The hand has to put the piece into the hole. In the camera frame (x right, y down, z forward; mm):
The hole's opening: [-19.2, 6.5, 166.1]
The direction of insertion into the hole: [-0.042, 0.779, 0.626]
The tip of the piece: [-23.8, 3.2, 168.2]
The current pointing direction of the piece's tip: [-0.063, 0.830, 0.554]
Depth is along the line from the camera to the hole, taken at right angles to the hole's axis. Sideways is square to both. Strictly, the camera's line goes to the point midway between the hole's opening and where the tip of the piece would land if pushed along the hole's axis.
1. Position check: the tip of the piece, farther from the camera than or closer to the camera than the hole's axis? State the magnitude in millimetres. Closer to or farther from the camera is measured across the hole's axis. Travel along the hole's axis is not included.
4.2 mm farther
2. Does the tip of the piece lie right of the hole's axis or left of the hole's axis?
left
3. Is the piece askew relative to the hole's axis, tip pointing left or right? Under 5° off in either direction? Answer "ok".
ok
